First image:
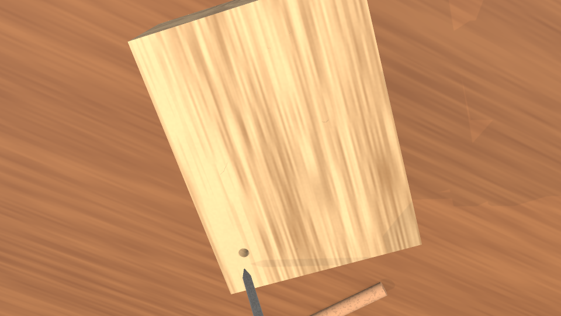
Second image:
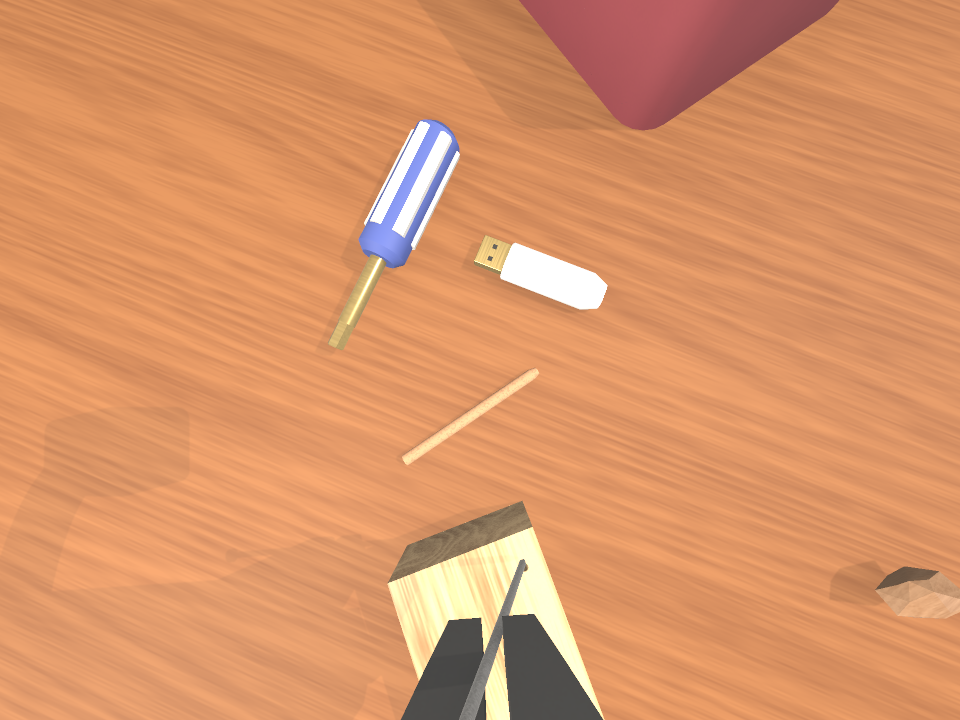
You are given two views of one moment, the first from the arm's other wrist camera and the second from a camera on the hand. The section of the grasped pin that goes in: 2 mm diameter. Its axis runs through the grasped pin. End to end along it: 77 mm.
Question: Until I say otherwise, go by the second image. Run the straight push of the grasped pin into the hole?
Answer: No. Tilt the grasped pin's rear end 13° right and 7° away from the camera, pivoting on its tip. Move the grasped pin 0.32 cm away from the camera. Then slide it straight in.
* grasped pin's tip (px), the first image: (244, 269)
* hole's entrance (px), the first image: (243, 253)
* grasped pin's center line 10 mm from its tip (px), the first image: (252, 297)
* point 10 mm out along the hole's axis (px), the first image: (241, 278)
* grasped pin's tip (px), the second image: (523, 559)
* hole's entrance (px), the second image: (524, 567)
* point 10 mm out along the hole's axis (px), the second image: (528, 584)
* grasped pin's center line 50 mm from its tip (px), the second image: (485, 668)
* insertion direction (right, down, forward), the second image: [0.01, 0.11, 0.99]
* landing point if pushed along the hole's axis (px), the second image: (523, 556)
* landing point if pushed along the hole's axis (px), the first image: (244, 264)
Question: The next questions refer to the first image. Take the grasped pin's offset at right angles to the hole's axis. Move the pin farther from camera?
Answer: No
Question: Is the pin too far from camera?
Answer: Yes
